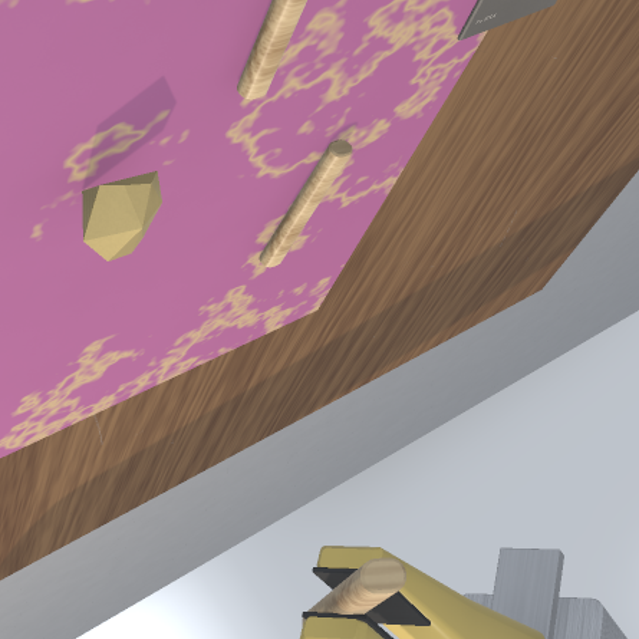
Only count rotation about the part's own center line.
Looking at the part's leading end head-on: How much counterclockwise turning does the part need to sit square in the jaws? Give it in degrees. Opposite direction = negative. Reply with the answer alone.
-17
